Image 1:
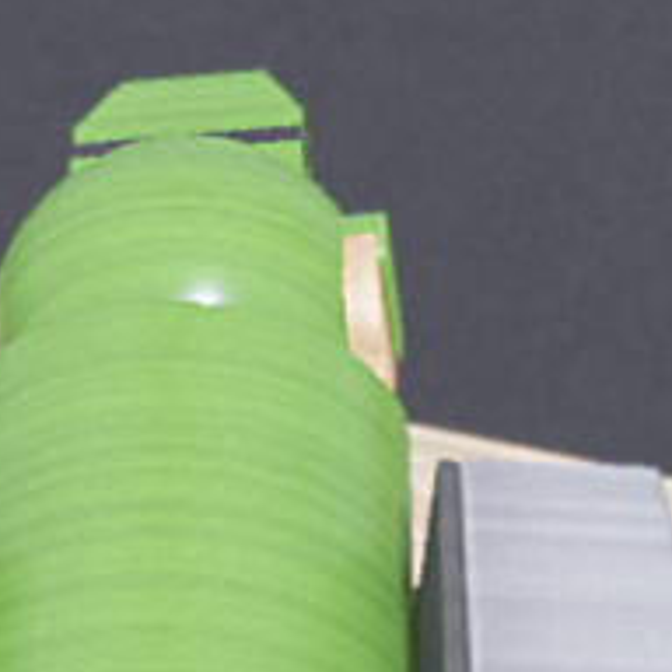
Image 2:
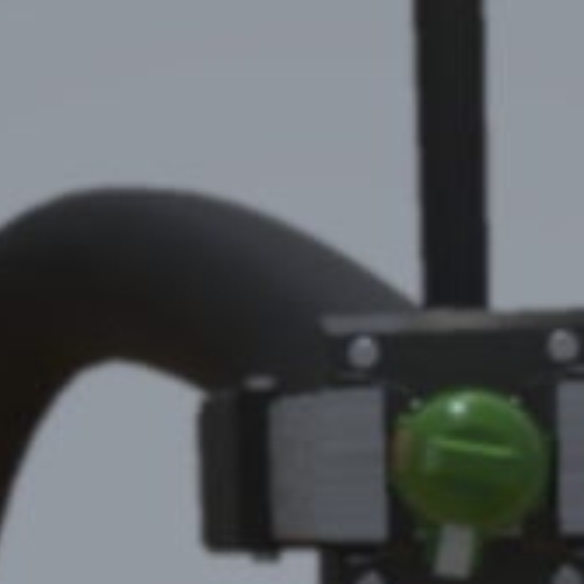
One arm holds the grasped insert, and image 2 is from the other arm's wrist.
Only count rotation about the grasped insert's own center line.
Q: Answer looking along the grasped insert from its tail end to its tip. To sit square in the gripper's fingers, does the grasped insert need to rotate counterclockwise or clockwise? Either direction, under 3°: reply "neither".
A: clockwise

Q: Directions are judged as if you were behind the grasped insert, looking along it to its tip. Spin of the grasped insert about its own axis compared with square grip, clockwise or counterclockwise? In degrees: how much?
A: counterclockwise, 11°
